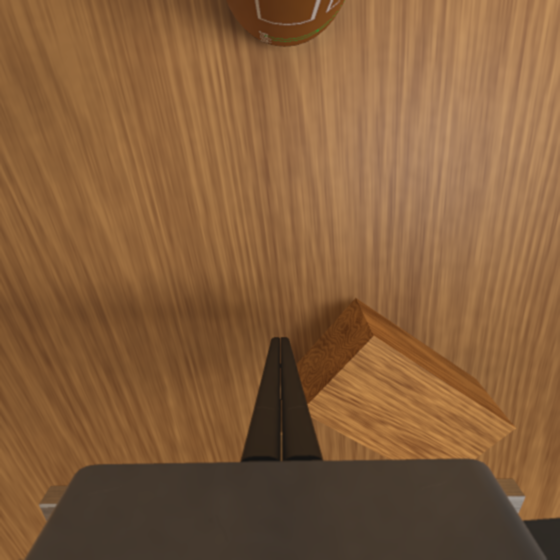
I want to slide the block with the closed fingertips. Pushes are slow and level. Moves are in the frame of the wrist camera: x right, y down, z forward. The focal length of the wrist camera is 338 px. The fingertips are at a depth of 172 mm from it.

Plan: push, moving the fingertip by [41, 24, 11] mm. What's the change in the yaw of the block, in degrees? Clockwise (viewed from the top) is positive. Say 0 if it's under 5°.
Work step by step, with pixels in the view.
The push goes from [280, 339] to [356, 380].
In the view, it goes mostly right.
The center of mass is at [398, 393]. Projected to the push's height, it's at [405, 409].
The push's line passes through the center of mass.
Pushing right, through the center of mass, slides it with almost no turn.
Answer: 0
